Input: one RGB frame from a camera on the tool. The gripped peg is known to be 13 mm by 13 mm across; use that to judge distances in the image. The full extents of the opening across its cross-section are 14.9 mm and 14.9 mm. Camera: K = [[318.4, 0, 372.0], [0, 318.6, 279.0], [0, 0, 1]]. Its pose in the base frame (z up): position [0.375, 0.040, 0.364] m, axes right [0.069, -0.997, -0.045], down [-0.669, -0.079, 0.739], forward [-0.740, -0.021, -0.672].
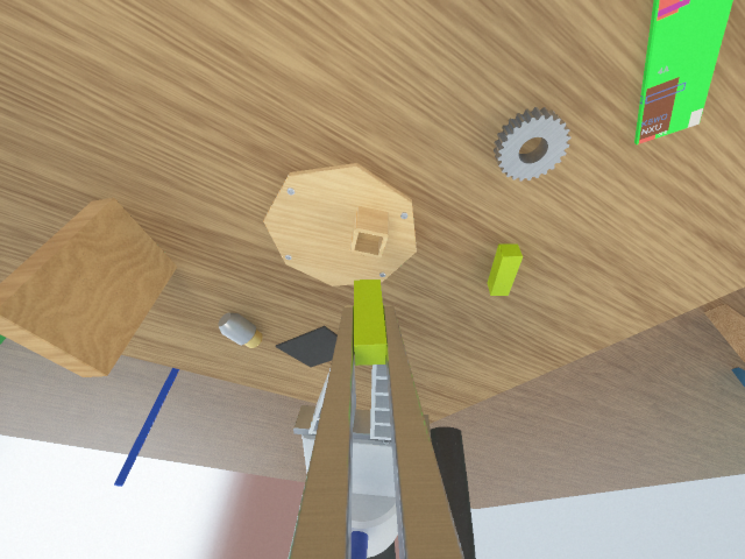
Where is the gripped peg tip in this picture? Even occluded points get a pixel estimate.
(367, 289)
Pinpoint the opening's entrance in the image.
(368, 244)
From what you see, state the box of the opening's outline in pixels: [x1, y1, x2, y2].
[354, 232, 383, 255]
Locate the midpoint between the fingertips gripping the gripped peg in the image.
(368, 312)
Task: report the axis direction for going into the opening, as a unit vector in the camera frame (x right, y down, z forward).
[0.04, -0.74, 0.67]
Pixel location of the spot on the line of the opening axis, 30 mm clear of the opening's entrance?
(365, 281)
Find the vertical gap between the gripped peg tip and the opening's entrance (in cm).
3.92 cm
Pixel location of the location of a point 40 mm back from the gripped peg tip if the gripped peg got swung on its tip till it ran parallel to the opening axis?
(361, 361)
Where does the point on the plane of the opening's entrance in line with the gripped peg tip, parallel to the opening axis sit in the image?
(370, 238)
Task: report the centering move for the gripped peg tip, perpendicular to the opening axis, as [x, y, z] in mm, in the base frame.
[-4.5, 1.0, 0.0]
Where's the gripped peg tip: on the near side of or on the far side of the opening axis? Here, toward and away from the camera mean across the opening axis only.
near side
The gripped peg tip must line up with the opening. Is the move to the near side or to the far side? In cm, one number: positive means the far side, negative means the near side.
0.45
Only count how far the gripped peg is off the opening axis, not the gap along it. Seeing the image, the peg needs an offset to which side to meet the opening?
The left
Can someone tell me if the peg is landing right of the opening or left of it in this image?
It's landing right of it.
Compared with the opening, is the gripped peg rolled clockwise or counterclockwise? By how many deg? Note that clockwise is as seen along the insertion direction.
counterclockwise, 13°
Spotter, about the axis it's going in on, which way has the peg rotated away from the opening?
Counterclockwise
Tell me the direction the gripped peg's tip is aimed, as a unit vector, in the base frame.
[-0.16, 0.08, -0.98]
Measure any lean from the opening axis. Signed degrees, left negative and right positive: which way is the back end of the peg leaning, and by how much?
+4°
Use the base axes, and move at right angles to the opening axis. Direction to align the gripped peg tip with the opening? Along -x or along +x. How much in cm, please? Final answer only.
-x, 0.45 cm
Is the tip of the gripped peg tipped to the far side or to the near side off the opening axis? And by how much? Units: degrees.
far side, 9°
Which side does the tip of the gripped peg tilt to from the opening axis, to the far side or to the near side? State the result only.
far side
